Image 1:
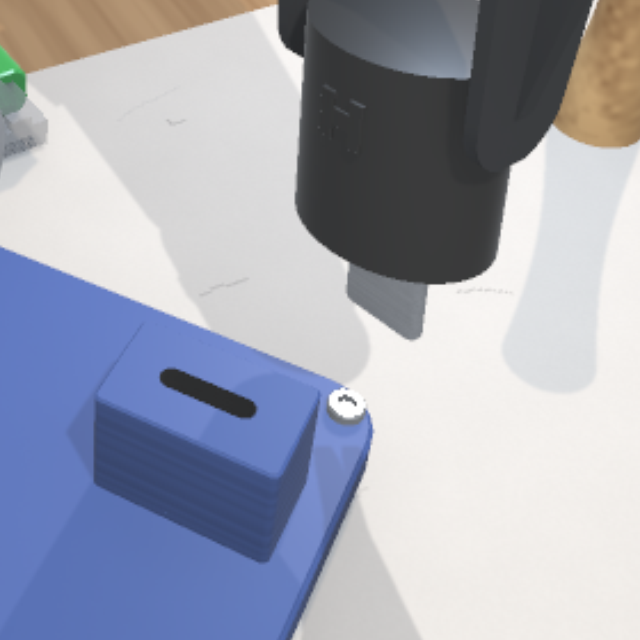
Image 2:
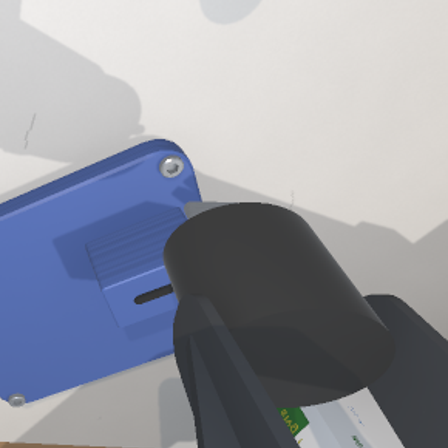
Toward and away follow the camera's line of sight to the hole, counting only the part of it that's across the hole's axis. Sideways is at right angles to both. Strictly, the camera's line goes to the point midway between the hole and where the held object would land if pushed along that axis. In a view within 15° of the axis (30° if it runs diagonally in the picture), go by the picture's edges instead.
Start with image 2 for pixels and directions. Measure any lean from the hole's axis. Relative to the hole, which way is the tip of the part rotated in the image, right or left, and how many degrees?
Right, 4 degrees
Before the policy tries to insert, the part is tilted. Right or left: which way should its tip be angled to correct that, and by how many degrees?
Left, 4 degrees
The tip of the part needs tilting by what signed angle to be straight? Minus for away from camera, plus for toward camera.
+6°
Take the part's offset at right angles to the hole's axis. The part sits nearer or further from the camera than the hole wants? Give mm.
Nearer, 21 mm.
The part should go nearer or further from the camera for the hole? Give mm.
Further, 21 mm.
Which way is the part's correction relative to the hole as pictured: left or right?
Left
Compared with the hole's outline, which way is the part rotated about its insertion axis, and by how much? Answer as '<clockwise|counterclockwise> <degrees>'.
clockwise 26
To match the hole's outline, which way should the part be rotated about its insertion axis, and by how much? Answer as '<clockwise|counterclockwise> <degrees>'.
counterclockwise 26
